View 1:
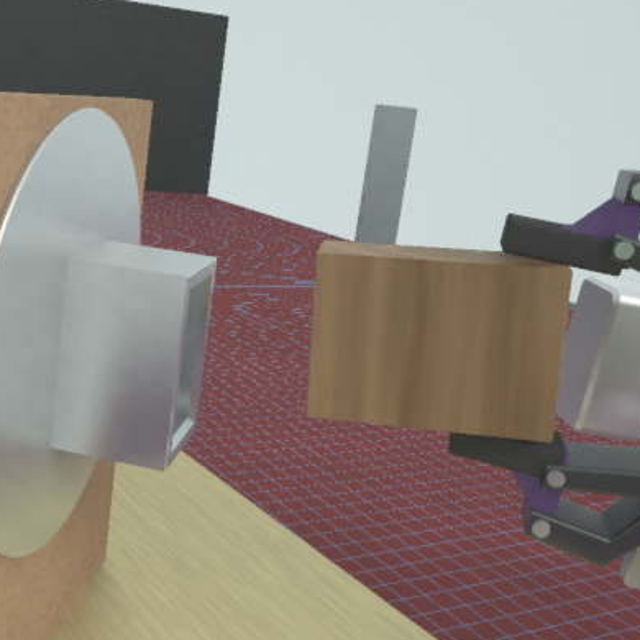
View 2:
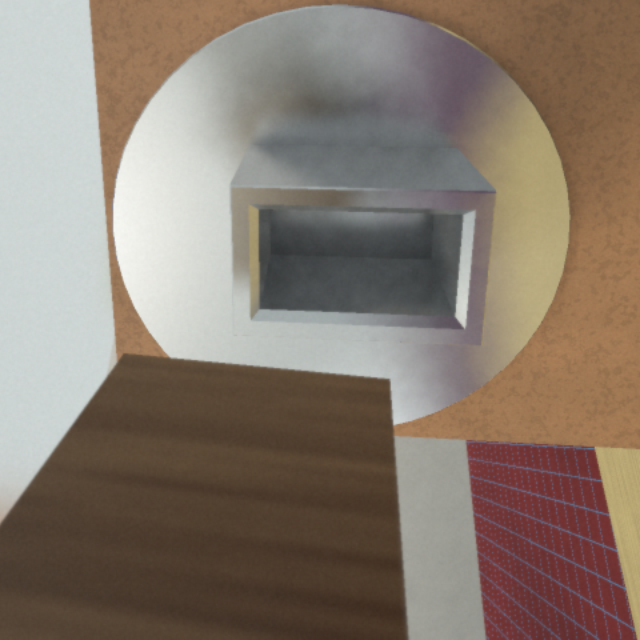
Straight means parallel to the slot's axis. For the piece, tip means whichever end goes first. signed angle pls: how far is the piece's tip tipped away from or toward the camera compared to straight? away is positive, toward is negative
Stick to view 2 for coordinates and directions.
+2°

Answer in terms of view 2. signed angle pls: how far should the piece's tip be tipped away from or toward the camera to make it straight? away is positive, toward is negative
-2°

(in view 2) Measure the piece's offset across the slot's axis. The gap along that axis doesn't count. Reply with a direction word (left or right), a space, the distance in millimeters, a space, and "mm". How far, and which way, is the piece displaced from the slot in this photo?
left 20.2 mm

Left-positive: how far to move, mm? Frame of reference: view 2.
-20.2 mm

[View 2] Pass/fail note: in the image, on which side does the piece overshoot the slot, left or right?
Left

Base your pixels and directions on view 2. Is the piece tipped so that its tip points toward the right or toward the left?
Its tip points toward the right.

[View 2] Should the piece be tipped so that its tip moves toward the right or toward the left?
Its tip should move toward the left.

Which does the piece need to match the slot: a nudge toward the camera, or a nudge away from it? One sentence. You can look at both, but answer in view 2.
It needs a nudge toward the camera.

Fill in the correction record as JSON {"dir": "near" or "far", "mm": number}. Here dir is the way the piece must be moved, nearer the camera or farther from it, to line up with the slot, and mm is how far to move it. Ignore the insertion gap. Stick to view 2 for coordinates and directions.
{"dir": "near", "mm": 12.6}

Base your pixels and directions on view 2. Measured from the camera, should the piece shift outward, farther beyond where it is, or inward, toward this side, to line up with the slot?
Inward
